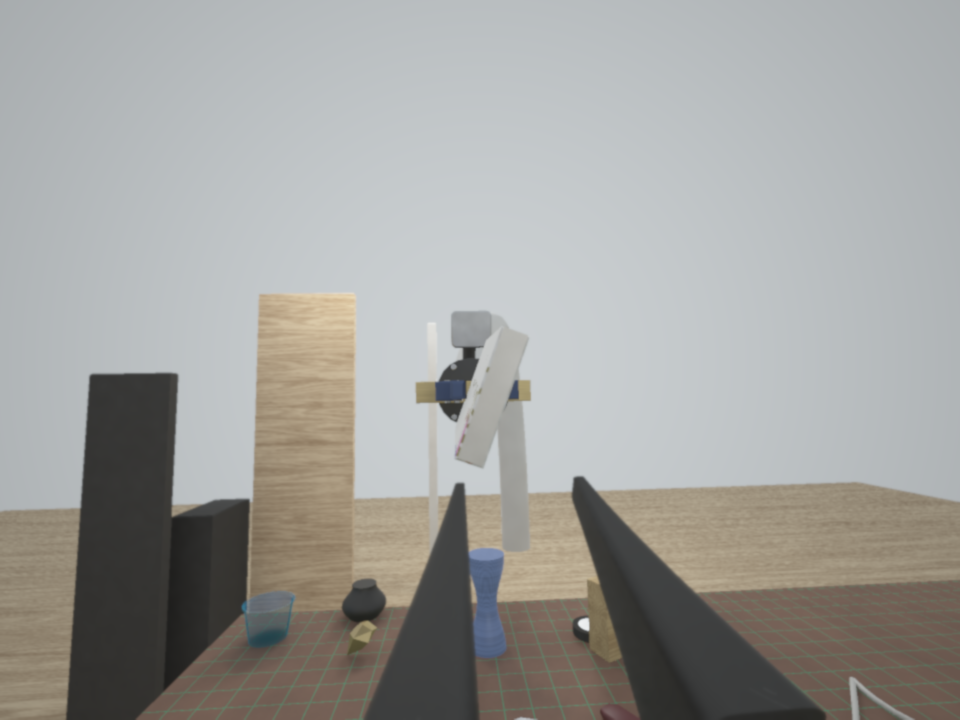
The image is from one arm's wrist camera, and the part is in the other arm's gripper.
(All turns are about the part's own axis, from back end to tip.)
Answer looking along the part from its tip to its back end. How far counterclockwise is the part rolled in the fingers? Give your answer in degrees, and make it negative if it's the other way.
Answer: -20.5
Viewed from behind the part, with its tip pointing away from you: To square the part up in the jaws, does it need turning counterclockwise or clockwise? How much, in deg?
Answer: clockwise, 20.5°
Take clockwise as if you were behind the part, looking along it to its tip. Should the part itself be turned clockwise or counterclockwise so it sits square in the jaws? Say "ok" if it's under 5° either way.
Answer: clockwise
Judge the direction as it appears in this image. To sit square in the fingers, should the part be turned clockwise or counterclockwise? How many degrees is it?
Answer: counterclockwise, 20.5°
